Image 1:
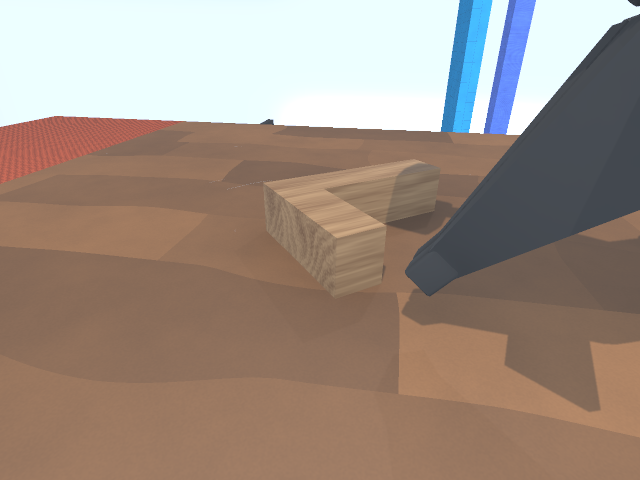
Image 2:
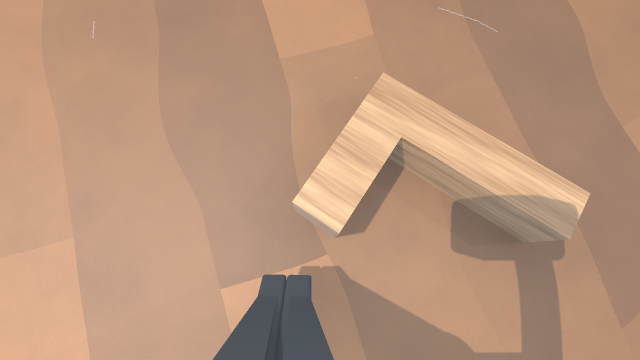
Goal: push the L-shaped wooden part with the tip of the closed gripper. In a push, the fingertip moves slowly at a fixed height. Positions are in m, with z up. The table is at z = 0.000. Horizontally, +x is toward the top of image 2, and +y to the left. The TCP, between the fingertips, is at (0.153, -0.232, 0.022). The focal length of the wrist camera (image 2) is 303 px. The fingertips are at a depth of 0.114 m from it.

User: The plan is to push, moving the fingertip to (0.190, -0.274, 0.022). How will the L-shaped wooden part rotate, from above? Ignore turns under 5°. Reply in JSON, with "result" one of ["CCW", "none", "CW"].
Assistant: {"result": "none"}

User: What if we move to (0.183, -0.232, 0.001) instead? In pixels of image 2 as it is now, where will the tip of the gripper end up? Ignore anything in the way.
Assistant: (292, 214)
